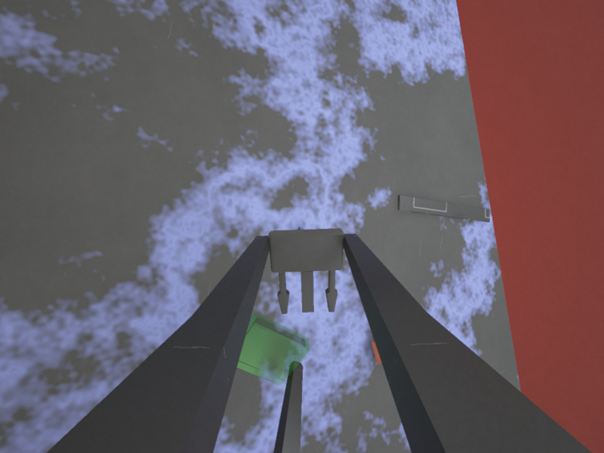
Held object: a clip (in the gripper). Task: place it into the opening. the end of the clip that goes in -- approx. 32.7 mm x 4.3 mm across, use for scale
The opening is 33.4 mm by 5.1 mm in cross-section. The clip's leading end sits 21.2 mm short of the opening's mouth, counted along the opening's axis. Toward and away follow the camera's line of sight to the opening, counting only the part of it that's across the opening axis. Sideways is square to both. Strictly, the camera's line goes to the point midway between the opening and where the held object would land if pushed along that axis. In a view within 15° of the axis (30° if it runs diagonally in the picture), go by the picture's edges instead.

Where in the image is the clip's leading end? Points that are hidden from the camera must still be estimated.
(307, 310)
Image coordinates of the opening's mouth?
(281, 331)
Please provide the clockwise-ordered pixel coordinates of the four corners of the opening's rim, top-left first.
(257, 316), (305, 339), (305, 346), (255, 322)
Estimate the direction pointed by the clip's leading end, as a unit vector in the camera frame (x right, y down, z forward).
[0.03, 0.93, 0.36]
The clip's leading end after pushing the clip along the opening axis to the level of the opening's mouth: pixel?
(288, 335)
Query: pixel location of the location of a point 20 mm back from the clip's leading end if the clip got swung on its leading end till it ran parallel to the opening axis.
(327, 284)
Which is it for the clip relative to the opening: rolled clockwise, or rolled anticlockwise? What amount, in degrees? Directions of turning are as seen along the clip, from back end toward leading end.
2° anticlockwise
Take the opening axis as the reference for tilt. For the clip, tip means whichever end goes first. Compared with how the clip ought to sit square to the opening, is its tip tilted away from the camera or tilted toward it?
Away from the camera
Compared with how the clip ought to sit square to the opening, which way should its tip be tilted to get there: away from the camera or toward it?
Toward it
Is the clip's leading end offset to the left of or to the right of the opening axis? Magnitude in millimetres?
5 mm right
